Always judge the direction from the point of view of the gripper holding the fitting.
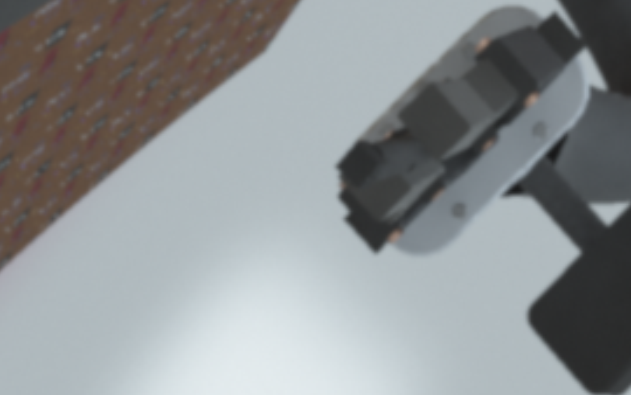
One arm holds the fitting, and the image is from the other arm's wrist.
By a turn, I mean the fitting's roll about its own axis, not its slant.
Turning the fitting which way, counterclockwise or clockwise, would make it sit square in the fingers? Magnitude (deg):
Counterclockwise, 4°
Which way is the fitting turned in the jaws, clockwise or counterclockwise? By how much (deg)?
Clockwise, 4°
